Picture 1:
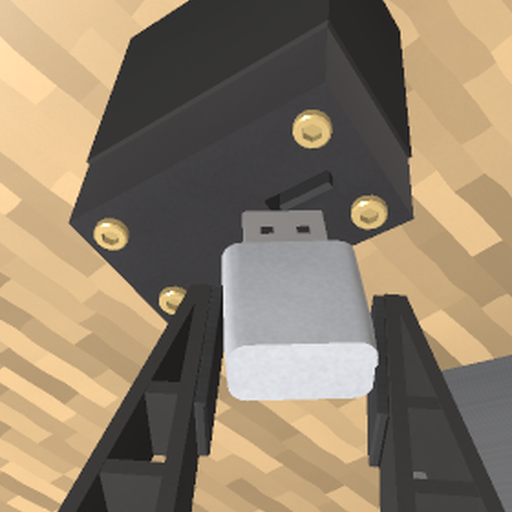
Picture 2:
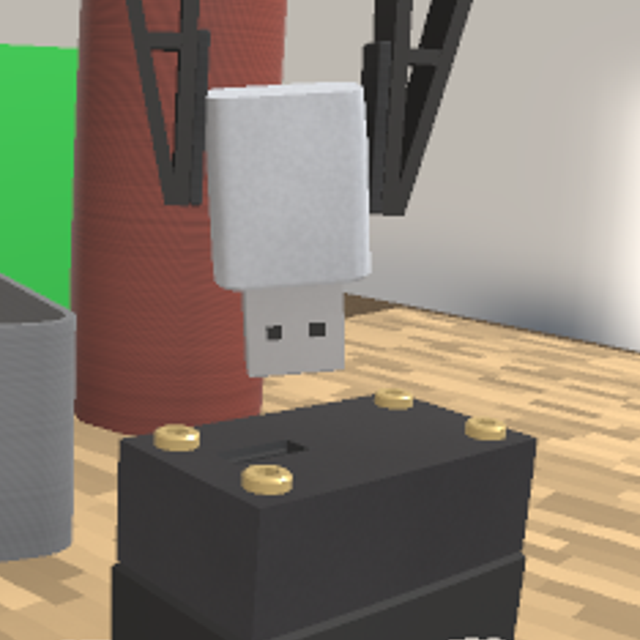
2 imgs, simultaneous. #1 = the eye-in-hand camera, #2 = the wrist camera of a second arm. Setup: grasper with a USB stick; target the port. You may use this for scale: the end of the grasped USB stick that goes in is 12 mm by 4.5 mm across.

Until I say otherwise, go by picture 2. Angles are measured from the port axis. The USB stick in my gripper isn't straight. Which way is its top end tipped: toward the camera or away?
Toward the camera.

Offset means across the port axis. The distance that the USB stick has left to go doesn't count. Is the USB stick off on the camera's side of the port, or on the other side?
the camera's side

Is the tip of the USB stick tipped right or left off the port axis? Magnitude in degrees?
6° right

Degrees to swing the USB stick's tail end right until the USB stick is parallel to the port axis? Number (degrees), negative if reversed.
6

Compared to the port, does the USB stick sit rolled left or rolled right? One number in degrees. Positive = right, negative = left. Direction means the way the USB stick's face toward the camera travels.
-34
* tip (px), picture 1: [282, 222]
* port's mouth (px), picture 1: [302, 196]
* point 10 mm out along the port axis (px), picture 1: [300, 234]
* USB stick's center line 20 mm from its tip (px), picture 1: [292, 300]
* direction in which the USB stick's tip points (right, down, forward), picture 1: [-0.04, -0.63, 0.77]
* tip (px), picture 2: [295, 368]
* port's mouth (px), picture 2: [262, 451]
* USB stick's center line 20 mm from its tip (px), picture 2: [288, 212]
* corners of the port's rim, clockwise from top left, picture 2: [213, 453], [286, 439], [310, 449], [237, 464]
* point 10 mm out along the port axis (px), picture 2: [267, 377]
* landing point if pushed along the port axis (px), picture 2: [288, 461]
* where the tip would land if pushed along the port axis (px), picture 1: [285, 175]
